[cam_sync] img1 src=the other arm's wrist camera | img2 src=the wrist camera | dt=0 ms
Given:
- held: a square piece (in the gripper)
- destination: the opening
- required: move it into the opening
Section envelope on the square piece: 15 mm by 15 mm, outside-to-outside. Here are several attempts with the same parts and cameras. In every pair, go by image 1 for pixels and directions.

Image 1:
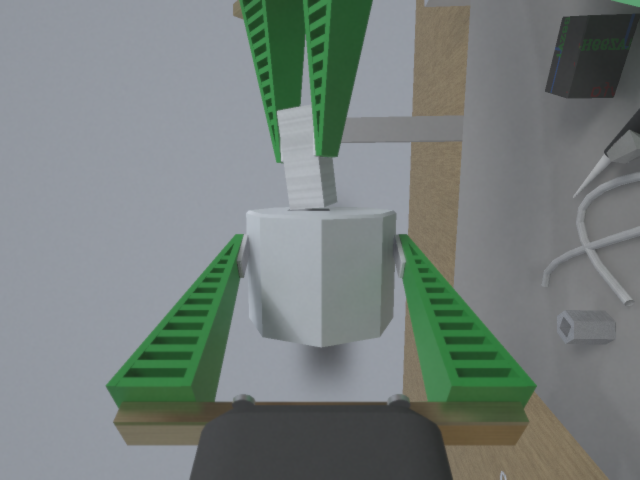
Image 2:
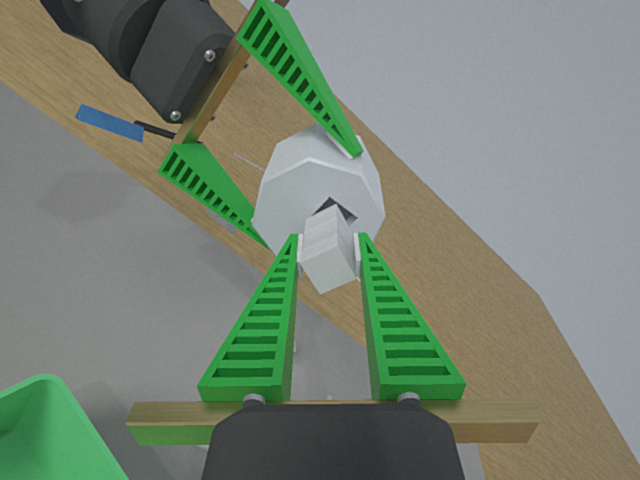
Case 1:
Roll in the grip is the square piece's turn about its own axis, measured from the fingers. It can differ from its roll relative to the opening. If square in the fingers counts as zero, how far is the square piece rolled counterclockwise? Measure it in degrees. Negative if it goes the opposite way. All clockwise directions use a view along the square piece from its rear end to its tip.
27.1
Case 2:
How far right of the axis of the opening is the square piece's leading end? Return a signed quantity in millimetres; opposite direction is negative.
2
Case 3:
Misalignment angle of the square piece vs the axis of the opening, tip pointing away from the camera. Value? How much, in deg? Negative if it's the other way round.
2.7
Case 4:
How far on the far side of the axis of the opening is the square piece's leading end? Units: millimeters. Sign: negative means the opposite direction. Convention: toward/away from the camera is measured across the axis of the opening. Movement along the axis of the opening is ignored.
0
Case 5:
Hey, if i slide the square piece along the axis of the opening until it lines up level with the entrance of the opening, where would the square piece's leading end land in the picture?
(314, 209)
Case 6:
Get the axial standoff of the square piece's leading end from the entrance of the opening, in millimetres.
2 mm

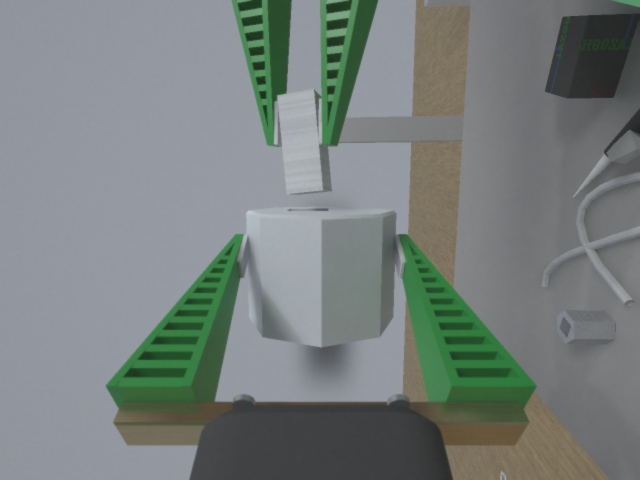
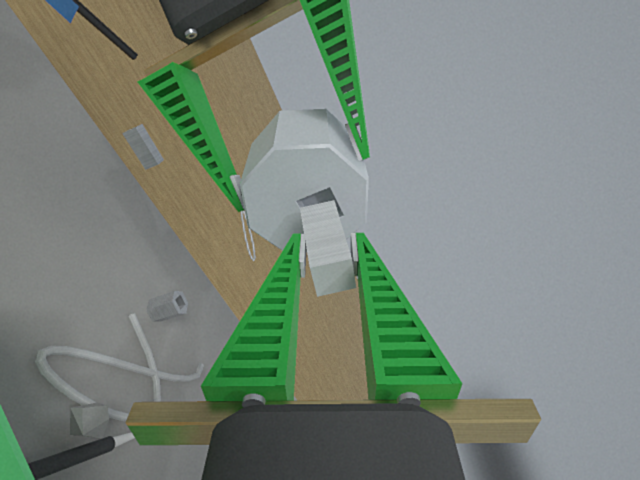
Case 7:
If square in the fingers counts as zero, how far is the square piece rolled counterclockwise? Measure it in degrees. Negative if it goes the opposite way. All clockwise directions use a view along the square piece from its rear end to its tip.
8.2
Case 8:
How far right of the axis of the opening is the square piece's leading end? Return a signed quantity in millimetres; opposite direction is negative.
0
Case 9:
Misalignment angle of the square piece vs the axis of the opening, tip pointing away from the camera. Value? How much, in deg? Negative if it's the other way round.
-4.0
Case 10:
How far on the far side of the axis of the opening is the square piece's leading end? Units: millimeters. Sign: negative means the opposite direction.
0
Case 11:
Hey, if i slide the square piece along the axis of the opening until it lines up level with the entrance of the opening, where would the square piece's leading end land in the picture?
(310, 209)
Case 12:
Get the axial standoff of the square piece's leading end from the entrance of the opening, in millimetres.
7 mm

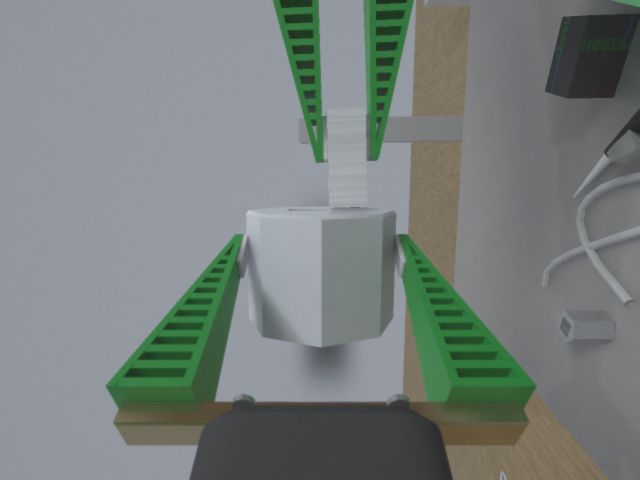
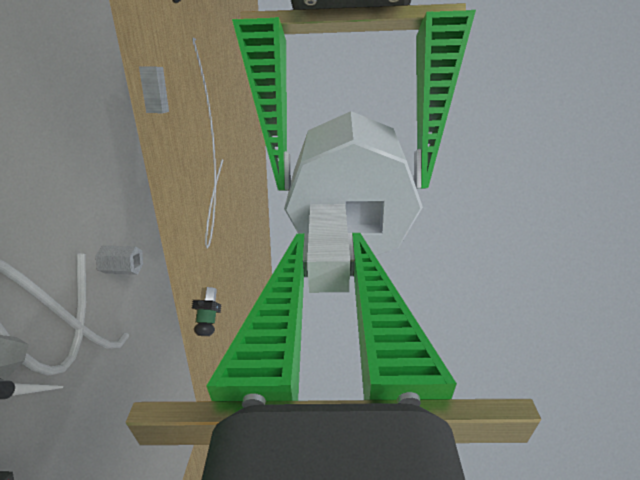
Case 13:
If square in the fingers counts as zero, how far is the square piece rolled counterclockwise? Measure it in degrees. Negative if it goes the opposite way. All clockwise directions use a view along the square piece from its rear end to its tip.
0.0
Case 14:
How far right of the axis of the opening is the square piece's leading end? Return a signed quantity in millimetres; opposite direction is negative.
16
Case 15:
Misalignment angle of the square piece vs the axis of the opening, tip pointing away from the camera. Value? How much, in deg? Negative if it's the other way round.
-3.8
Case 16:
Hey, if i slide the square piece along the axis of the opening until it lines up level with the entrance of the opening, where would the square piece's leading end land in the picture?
(347, 209)
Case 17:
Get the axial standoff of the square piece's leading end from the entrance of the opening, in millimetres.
1 mm
